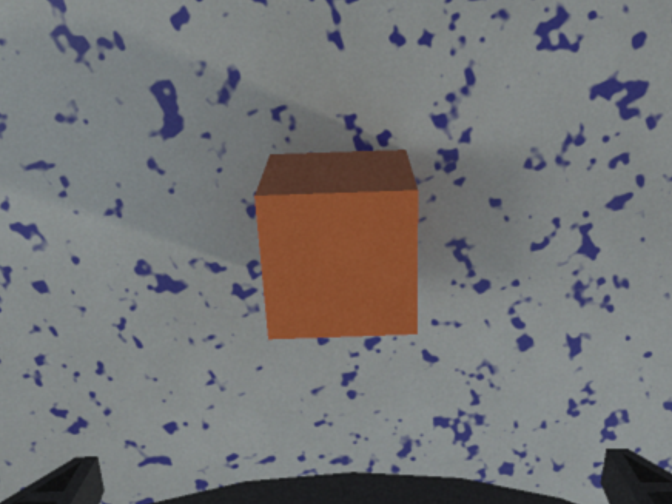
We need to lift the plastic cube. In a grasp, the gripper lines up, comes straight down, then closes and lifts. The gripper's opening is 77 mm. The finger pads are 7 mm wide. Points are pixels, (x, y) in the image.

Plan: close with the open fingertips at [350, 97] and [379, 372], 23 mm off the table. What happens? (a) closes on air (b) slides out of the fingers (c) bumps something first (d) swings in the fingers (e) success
e
